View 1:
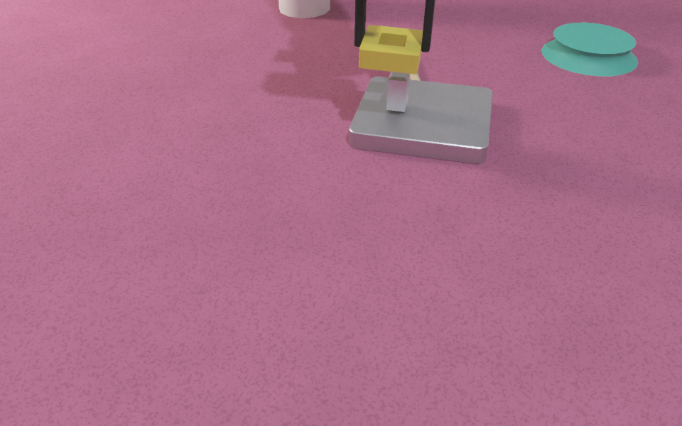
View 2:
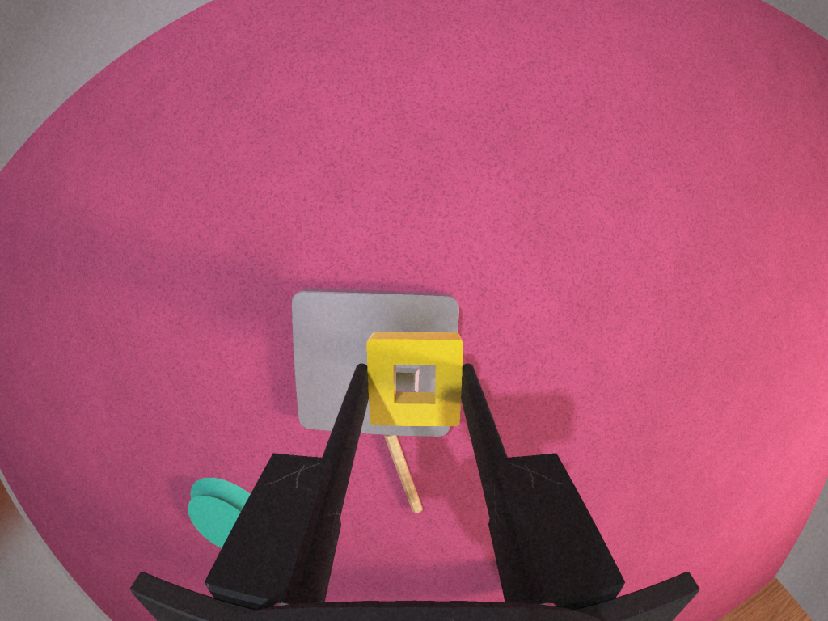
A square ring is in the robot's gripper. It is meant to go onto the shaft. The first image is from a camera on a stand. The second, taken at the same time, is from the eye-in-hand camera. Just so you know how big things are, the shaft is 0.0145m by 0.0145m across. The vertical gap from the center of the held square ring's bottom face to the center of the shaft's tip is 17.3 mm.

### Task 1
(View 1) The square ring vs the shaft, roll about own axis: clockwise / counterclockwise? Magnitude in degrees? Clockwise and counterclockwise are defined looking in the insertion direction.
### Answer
counterclockwise, 2.3 degrees
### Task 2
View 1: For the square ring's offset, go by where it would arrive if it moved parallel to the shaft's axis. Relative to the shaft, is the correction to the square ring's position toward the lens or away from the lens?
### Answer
Away from the lens
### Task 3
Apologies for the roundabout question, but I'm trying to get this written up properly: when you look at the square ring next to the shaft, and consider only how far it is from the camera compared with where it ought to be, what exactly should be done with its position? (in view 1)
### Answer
Move it farther from the camera
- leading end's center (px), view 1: (391, 58)
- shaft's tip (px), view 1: (399, 73)
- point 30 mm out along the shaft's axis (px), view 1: (401, 35)
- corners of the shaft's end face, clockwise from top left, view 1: (393, 70), (407, 71), (405, 77), (391, 76)
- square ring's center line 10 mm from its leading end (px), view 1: (392, 45)
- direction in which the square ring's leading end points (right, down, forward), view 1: [-0.02, 0.75, 0.66]
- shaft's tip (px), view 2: (405, 381)
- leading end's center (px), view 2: (415, 374)
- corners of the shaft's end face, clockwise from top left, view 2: (395, 372), (415, 373), (414, 391), (395, 390)
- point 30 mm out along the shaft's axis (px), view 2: (403, 406)
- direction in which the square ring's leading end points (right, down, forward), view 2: [0.03, -0.17, 0.99]
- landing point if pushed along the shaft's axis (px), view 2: (415, 362)
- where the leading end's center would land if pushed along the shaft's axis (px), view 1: (390, 79)
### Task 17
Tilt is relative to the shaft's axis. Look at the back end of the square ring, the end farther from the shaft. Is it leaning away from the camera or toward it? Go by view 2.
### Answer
Toward it
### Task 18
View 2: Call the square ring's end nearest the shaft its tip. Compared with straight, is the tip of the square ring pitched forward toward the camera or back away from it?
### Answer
The tip is pitched back away from the camera.
